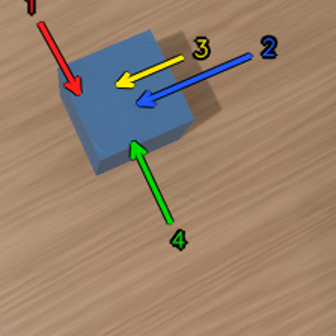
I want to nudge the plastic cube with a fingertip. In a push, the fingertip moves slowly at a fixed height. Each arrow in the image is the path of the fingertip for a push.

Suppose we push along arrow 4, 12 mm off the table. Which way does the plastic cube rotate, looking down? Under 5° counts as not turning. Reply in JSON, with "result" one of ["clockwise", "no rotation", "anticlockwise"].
{"result": "no rotation"}
